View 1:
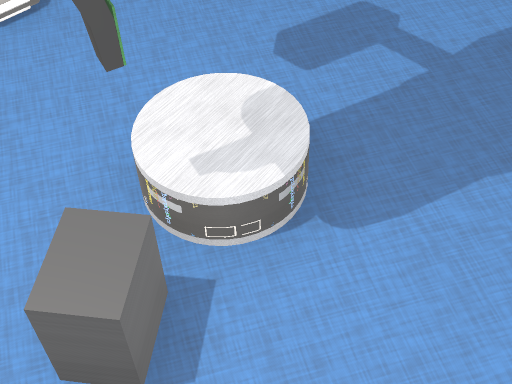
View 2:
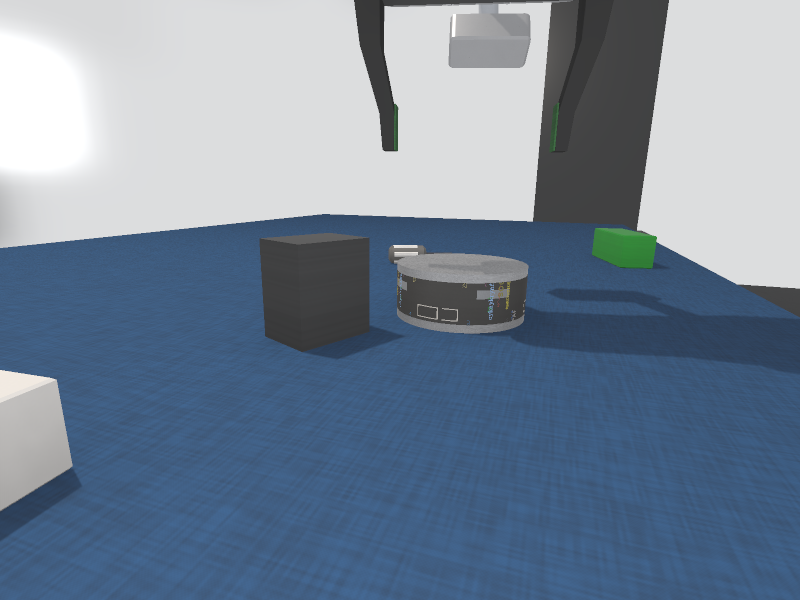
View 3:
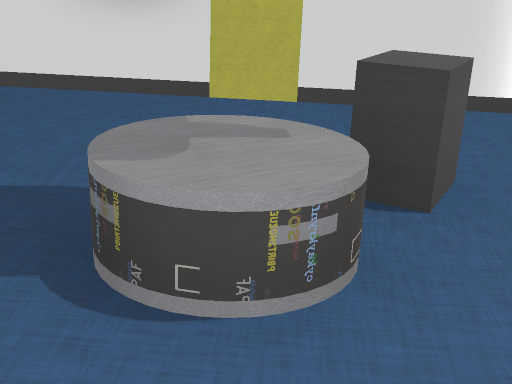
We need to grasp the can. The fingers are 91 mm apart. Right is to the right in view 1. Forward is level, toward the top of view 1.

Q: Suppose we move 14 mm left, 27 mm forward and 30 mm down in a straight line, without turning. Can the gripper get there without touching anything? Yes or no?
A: Yes
